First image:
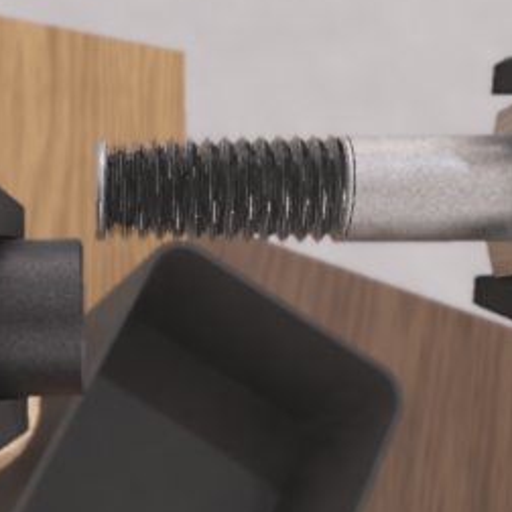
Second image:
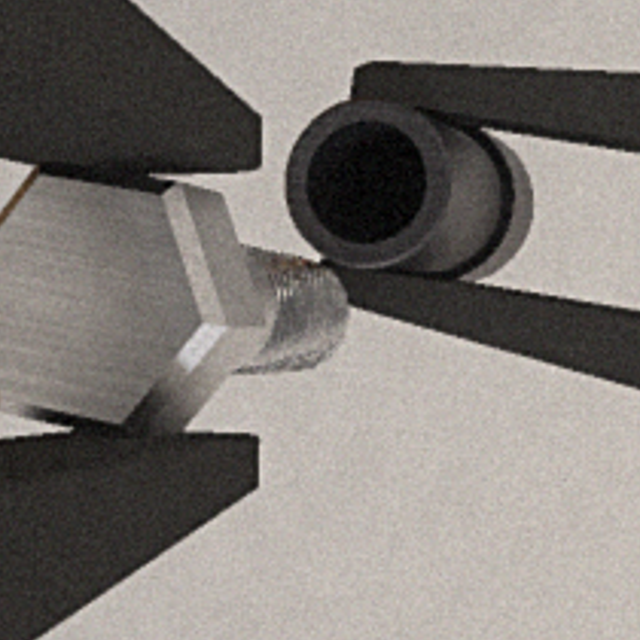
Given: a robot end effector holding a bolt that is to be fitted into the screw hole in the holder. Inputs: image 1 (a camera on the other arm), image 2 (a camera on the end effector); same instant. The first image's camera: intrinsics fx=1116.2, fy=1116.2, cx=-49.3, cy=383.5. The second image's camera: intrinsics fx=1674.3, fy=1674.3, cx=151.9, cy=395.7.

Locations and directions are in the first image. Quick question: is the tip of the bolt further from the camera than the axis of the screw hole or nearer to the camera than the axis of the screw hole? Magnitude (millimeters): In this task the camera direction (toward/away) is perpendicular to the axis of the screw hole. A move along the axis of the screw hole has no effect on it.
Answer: Further, 6 mm
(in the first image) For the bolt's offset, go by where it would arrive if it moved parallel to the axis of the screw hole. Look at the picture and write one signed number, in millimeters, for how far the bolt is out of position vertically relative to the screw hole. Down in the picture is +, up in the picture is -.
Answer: -14 mm
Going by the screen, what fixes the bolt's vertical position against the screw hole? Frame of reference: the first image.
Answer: Bring it lower
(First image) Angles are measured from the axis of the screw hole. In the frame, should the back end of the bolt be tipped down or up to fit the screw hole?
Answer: up
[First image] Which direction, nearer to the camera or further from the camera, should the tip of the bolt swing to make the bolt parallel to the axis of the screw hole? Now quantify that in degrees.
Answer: 0°
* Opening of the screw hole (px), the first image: [83, 317]
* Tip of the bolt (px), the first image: [95, 190]
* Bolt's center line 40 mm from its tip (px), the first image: [465, 188]
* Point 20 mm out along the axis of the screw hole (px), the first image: [271, 312]
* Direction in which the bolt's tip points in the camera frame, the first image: [-0.99, -0.01, 0.10]
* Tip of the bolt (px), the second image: [294, 314]
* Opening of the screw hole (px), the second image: [365, 182]
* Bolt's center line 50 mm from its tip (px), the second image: [111, 301]
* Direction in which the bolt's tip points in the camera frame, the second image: [0.35, -0.03, 0.94]
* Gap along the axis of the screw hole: 2 mm
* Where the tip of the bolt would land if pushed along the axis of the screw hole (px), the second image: [299, 313]
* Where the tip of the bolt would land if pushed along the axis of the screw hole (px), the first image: [81, 191]
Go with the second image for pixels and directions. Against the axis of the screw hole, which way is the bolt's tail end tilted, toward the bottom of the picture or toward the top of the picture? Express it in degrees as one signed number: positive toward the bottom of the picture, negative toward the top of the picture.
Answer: -2
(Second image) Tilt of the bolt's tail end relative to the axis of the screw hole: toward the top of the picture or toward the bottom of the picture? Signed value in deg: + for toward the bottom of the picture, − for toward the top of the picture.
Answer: -2
